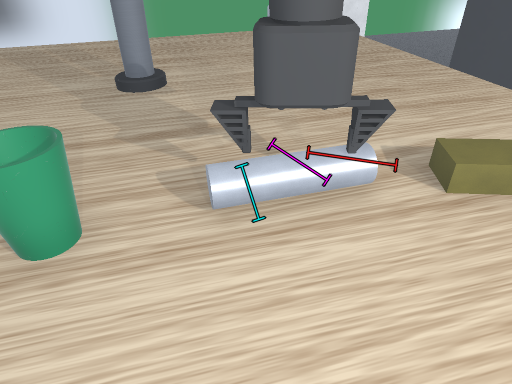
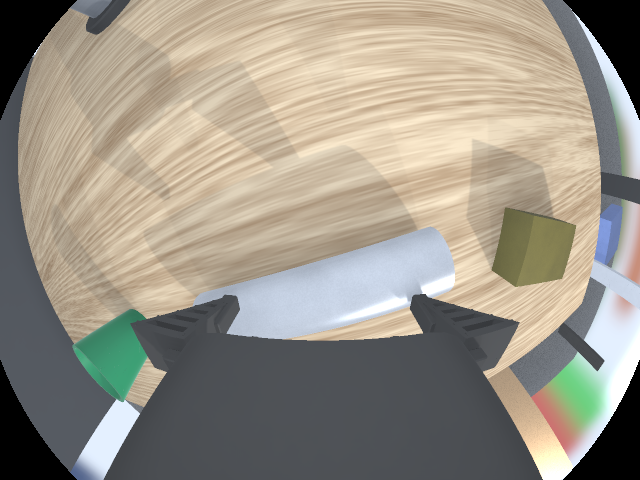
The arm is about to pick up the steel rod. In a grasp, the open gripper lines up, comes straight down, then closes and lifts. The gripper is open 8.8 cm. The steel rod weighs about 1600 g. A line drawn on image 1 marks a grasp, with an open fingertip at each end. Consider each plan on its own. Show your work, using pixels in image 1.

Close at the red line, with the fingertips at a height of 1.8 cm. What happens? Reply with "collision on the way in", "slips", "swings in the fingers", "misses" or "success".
Open fingertips: (308, 152) and (396, 165)
Way in: clear.
The fingers overlap it by 2.1 cm from their tips.
They meet a corner or a slope.
That's too steep for friction to hold.
Answer: slips

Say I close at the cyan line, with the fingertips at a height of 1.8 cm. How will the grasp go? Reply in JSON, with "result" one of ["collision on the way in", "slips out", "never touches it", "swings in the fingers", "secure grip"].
Open fingertips: (241, 165) and (258, 219)
Way in: clear.
The fingers overlap it by 2.2 cm from their tips.
Width at the pads: 4.1 cm
Once gripped, the pads press on it about 5° from head-on.
Weight: about 1600 g
Center of mass: (291, 174), 4.3 cm horizontally from the middle of where it's gripped
That's more twist than the pads can resist.
Answer: {"result": "swings in the fingers"}
